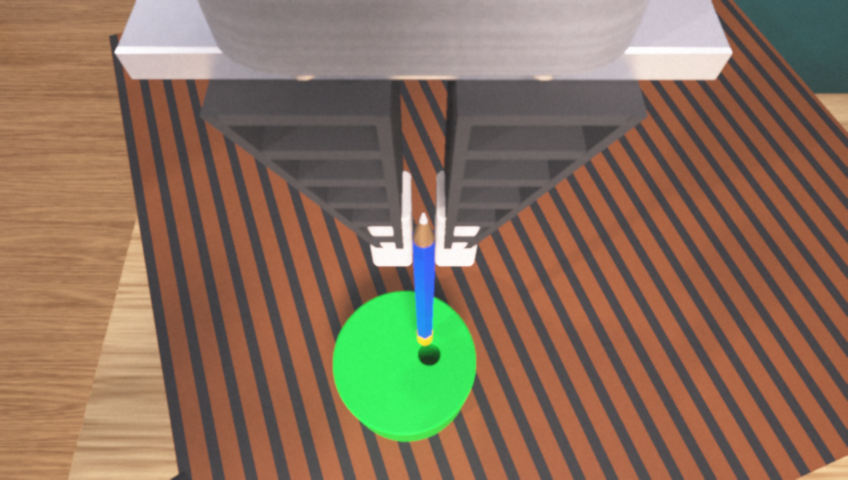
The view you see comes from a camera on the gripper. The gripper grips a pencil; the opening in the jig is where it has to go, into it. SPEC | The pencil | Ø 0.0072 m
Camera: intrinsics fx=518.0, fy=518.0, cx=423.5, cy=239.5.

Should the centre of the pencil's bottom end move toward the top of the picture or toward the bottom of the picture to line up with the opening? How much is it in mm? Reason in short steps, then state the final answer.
Bottom at (424, 338), opening at (429, 353)
Gap along the axis ≈ 8.6 mm
Pushed straight in, it lands at (424, 342)
Its miss has a component of 11.4 px toward the top of the picture
Scale that way ≈ 2.1 px/mm
Offset = 11.4 / 2.1 = 5.4 mm
Answer: 5.4 mm down
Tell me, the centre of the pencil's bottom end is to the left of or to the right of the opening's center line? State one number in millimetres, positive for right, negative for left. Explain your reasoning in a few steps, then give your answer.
Bottom at (424, 338), opening at (429, 353)
Gap along the axis ≈ 8.6 mm
Pushed straight in, it lands at (424, 342)
Its miss has a component of 4.4 px left
Scale that way ≈ 2.11 px/mm
Offset = 4.4 / 2.11 = 2.1 mm
Answer: -2.1
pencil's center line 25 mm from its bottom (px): (424, 323)
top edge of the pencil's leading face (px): (424, 332)
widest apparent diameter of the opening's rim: 23 px
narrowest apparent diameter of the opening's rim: 23 px
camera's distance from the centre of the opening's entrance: 25.0 cm
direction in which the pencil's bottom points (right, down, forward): [0.00, 0.42, 0.91]
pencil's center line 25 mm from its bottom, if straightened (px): (424, 323)
